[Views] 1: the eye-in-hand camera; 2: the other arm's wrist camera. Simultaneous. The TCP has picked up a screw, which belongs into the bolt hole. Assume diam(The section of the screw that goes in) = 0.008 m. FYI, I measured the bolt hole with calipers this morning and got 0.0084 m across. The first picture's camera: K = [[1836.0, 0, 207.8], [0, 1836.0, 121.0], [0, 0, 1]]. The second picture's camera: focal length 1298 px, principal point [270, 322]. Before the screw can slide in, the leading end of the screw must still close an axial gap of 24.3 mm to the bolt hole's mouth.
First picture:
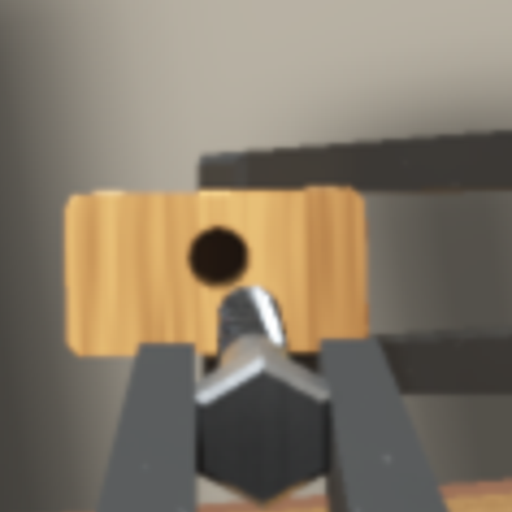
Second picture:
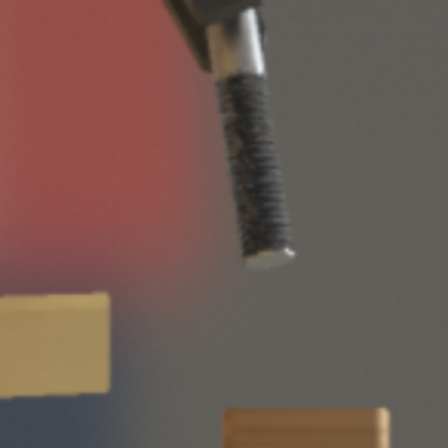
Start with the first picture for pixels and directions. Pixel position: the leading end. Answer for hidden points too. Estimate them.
[248, 316]
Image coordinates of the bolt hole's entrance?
[218, 257]
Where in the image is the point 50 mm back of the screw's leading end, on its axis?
[262, 424]
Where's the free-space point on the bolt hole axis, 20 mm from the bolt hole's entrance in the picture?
[218, 260]
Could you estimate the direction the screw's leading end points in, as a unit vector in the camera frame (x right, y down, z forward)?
[0.00, -0.10, 1.00]
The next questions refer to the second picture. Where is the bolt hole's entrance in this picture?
[316, 429]
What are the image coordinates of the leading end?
[269, 261]
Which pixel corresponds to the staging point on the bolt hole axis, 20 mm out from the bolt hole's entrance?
[315, 295]
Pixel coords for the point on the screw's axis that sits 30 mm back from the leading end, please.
[238, 72]
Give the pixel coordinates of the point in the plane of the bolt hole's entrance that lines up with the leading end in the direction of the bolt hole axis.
[269, 425]
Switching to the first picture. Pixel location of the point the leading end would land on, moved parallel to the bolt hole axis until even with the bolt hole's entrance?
[245, 307]
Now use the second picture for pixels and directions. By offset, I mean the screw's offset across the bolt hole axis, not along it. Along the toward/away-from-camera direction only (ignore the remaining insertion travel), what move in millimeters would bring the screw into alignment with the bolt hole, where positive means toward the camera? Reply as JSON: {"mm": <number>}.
{"mm": -4}
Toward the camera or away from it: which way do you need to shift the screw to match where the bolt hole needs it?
Away
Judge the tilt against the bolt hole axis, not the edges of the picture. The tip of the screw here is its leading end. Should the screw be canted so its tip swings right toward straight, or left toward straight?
Left
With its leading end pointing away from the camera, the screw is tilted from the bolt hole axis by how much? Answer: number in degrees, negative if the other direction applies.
0.4
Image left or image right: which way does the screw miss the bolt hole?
Image left
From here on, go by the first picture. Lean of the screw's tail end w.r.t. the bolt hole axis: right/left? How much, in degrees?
Right, 0.5°
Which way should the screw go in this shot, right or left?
It should go left.
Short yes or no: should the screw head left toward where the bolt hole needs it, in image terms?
Yes
